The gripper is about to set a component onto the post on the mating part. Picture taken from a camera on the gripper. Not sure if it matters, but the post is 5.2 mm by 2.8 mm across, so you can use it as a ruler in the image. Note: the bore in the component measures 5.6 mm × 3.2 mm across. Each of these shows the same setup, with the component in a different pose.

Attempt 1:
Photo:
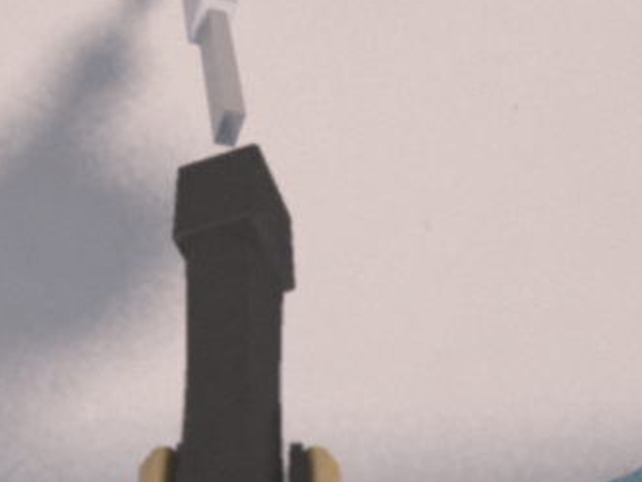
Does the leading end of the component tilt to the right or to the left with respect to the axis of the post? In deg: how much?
right, 6°

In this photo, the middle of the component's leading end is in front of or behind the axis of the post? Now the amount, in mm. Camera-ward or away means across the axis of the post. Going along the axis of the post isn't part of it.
behind, 1.5 mm

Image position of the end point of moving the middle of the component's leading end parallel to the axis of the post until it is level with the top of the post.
(227, 139)

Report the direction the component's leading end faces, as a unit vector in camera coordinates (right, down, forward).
[0.00, -0.71, 0.70]

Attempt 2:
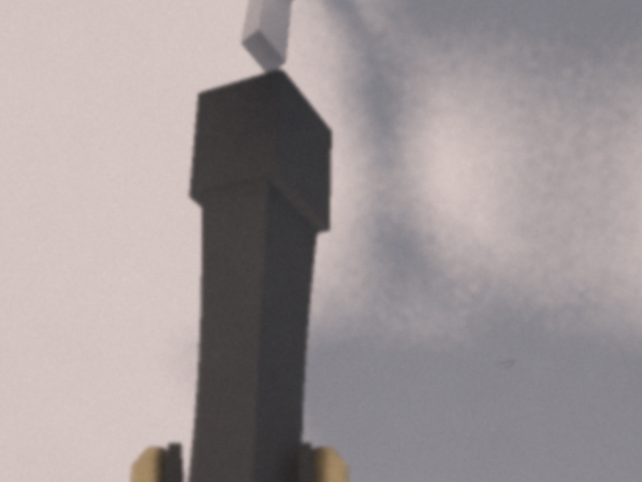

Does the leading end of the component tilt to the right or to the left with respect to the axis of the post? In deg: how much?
left, 4°

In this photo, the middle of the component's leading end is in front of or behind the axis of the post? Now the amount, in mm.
behind, 0.1 mm

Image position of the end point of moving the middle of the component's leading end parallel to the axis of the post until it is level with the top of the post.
(273, 54)

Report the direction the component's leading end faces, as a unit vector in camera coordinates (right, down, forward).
[0.06, -0.92, 0.38]

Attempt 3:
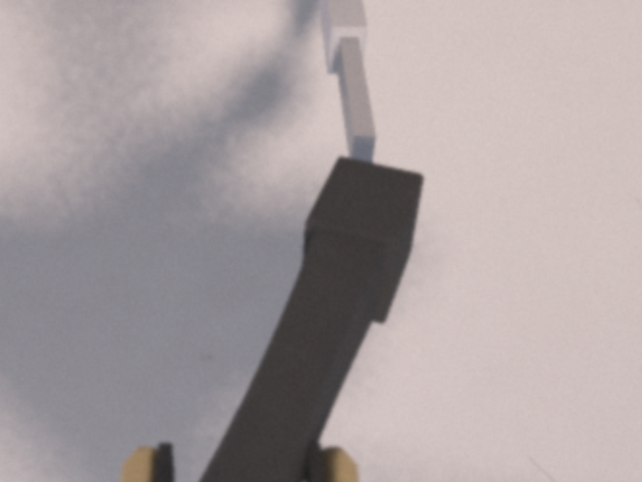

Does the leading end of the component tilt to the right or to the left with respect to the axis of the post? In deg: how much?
right, 20°

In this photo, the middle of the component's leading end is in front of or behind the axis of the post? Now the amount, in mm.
in front, 2.0 mm

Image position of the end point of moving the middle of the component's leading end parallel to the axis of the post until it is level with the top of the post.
(364, 139)

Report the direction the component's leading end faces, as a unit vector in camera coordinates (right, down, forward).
[0.35, -0.67, 0.66]

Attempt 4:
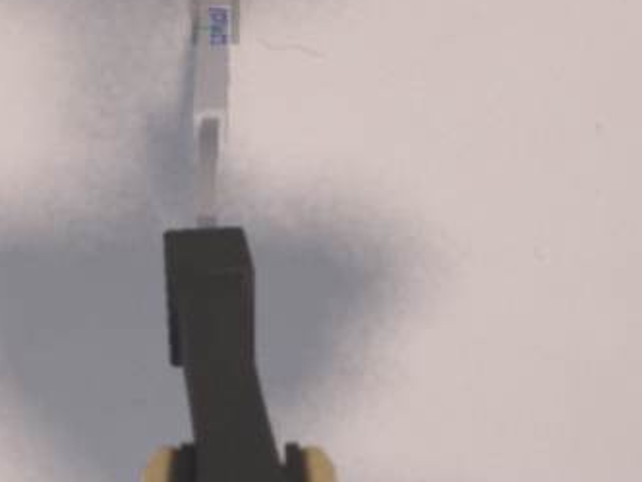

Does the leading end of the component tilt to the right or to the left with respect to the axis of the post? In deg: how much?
left, 4°

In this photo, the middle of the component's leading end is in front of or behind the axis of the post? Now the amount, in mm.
in front, 3.9 mm

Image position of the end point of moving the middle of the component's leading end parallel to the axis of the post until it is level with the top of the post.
(207, 207)

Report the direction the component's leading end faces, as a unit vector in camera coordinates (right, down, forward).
[-0.09, -0.46, 0.88]

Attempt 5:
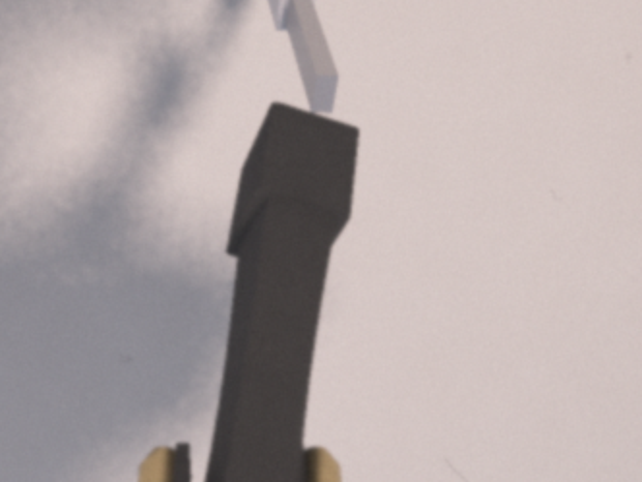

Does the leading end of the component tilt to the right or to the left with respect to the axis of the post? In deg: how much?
right, 17°

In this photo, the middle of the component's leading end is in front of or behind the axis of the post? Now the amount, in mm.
in front, 3.9 mm

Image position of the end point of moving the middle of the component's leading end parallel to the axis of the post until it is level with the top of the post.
(280, 79)

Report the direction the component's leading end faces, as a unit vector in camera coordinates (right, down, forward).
[0.14, -0.83, 0.53]

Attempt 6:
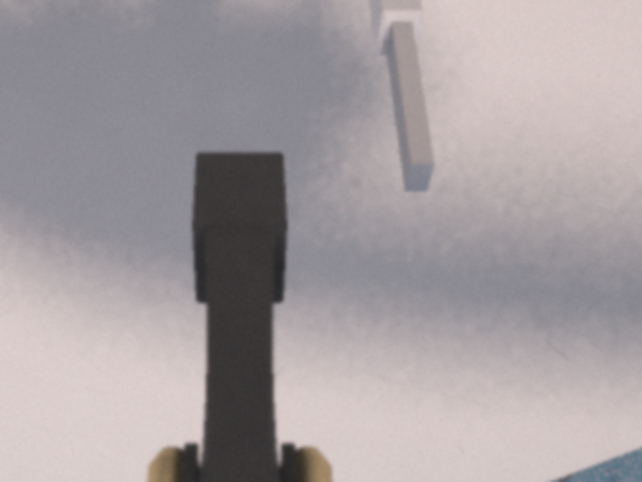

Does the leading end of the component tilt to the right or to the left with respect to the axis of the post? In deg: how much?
left, 1°

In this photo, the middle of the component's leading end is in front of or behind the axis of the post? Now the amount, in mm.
in front, 4.2 mm

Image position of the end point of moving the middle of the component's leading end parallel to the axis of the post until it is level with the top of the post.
(239, 172)

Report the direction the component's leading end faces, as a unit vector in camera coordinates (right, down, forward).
[0.00, -0.71, 0.70]

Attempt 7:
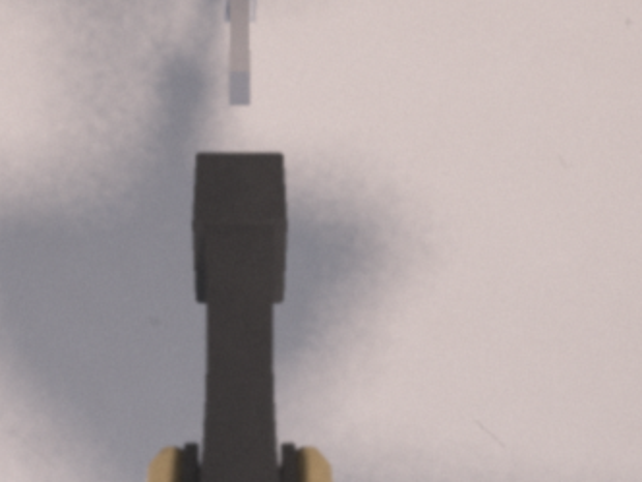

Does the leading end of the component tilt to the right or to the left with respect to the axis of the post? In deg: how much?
0°

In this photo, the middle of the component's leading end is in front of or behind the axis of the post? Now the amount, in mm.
0.0 mm

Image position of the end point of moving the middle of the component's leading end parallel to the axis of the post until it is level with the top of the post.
(239, 88)

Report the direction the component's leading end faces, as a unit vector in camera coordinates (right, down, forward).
[0.00, -0.71, 0.70]

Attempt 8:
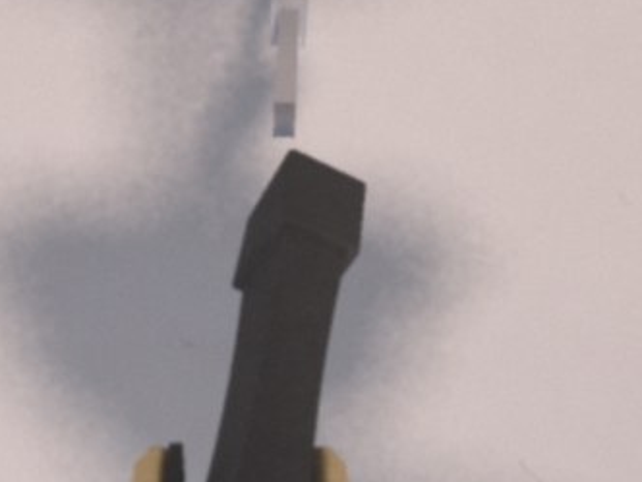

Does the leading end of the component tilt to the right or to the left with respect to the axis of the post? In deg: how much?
right, 6°

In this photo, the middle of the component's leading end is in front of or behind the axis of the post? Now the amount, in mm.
behind, 2.6 mm

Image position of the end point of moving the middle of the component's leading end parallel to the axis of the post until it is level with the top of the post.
(306, 138)

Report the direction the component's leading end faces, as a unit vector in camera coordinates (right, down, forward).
[0.16, -0.69, 0.71]
